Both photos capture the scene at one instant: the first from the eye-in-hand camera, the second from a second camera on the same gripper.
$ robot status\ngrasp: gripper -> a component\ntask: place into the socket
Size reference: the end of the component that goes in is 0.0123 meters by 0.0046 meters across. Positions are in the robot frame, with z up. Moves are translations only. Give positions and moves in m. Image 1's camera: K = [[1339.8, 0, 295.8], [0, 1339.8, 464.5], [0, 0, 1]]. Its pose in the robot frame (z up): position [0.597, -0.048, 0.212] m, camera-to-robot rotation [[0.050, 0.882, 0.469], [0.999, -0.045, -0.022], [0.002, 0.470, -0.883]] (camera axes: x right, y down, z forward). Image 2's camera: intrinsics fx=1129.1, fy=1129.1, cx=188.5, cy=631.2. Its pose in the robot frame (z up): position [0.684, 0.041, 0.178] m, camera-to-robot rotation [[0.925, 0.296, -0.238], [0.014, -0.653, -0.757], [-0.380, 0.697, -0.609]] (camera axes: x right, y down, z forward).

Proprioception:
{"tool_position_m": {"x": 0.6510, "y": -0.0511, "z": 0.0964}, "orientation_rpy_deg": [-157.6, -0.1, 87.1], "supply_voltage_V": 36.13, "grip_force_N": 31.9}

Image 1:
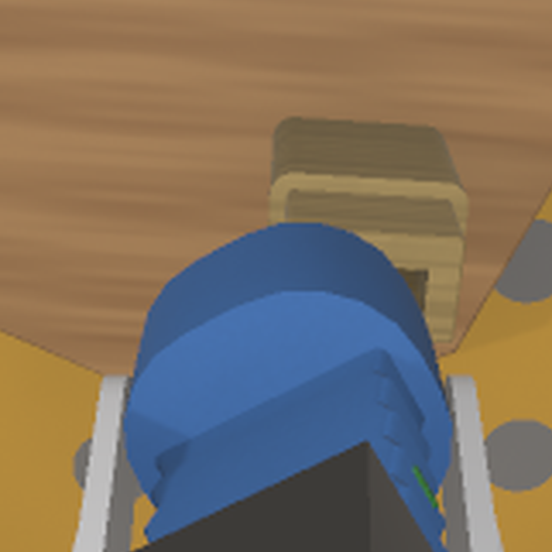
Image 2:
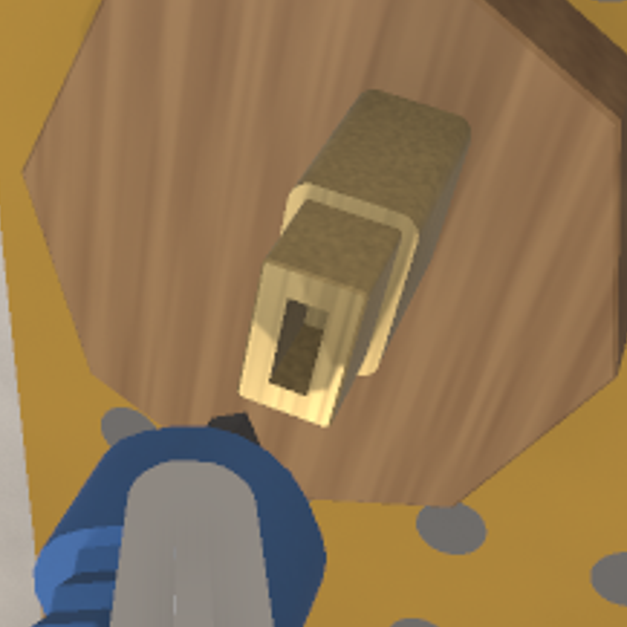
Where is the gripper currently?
{"x": 0.6510, "y": -0.0511, "z": 0.0964}

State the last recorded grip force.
31.9 N
